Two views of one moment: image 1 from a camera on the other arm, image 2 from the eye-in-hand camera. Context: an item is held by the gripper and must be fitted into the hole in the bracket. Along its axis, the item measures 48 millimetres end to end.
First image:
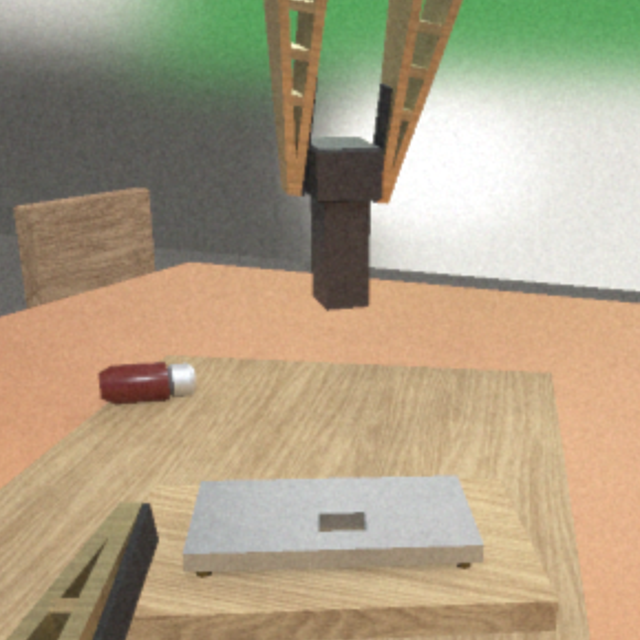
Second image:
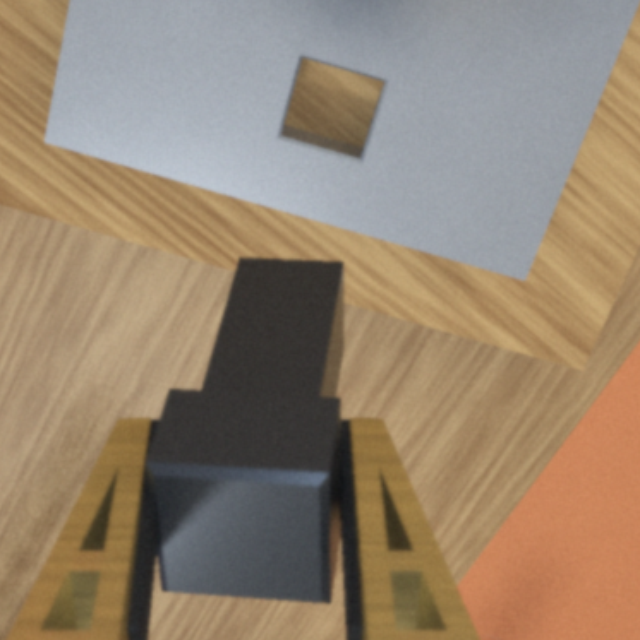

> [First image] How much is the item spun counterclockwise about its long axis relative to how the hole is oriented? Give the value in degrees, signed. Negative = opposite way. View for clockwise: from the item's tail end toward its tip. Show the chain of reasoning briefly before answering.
Across its tip, its midline runs from (320, 304) to (360, 300)
Matched to the hole, that would run from (319, 302) to (361, 302)
So it's rolled about 16° counterclockwise
=> +16

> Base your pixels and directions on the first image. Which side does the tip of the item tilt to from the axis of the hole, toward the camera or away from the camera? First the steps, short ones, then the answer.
If it were straight, the item would be seen about 78° from end-on
It's seen about 72° from end-on
Its tail end leans 78 - 72 = 6° toward the camera, so its tip points away from the camera
=> Away
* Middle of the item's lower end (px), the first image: (340, 302)
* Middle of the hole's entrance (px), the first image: (342, 520)
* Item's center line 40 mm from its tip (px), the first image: (339, 171)
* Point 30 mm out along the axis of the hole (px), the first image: (341, 438)
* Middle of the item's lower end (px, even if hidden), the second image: (293, 300)
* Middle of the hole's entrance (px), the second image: (331, 110)
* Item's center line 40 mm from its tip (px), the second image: (250, 492)
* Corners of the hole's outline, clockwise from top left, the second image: (302, 58), (384, 82), (360, 160), (280, 136)
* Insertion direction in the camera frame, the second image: [0.10, -0.52, 0.85]
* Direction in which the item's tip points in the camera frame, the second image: [0.13, -0.61, 0.78]
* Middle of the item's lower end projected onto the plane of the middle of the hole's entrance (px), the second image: (332, 111)
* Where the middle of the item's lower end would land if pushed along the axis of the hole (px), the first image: (342, 520)
